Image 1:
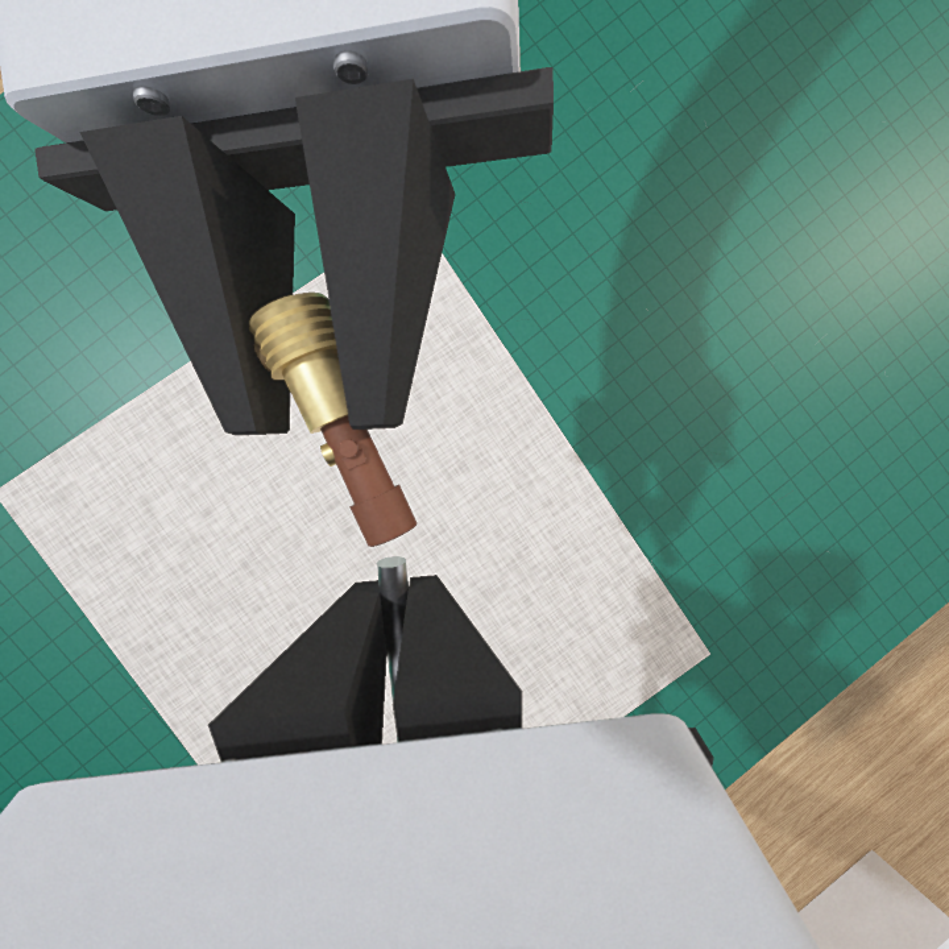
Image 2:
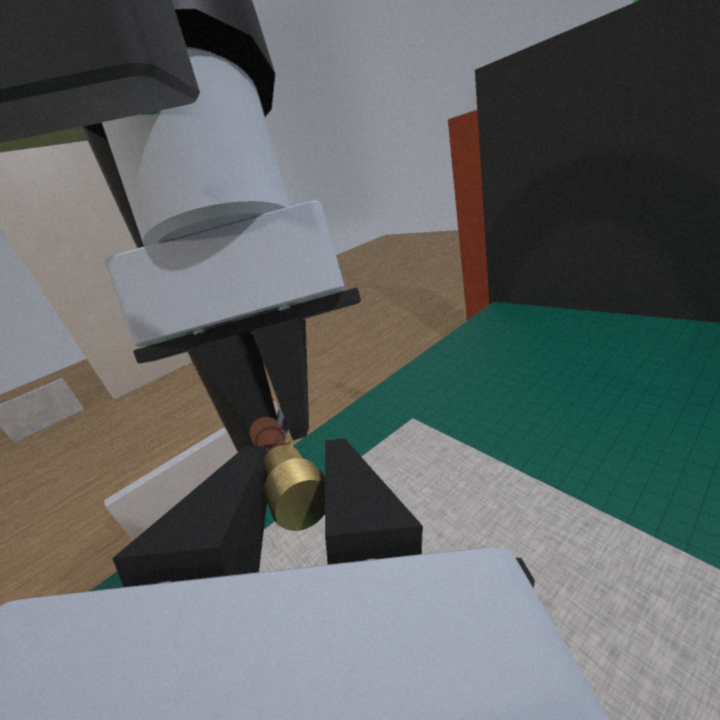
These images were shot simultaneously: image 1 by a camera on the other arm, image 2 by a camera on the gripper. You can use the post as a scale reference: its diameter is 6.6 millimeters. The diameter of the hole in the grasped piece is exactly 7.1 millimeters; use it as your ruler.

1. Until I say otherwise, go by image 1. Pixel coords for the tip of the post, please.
[391, 561]
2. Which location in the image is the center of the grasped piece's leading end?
[393, 535]
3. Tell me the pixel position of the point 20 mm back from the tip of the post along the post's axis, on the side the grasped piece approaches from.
[382, 474]
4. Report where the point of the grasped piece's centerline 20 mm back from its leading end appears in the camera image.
[351, 444]
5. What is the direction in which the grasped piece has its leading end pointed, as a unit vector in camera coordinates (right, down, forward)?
[0.40, 0.91, 0.12]
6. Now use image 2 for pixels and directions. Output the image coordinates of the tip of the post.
[278, 436]
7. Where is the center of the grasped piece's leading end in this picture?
[264, 430]
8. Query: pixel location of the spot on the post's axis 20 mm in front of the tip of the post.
[272, 462]
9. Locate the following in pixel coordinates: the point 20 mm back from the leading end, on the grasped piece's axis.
[277, 455]
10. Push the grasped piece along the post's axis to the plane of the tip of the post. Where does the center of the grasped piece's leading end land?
[267, 420]
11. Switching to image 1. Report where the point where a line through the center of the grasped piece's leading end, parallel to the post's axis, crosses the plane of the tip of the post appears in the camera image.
[397, 575]
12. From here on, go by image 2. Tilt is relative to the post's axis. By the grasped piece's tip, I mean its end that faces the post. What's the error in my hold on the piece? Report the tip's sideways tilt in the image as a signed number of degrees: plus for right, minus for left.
-20.0°
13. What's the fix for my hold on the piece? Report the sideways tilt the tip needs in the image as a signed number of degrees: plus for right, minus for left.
20.0°
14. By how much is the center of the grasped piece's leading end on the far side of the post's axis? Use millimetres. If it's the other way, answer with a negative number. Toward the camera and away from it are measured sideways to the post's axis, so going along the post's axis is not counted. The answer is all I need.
-5.5
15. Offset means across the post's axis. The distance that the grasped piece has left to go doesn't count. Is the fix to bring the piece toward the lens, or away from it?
Away from the lens, 5.5 mm.
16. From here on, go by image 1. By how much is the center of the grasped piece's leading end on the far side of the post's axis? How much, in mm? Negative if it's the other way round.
-8.0
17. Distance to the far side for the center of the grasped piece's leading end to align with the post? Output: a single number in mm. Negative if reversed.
8.0
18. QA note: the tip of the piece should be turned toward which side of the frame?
Left
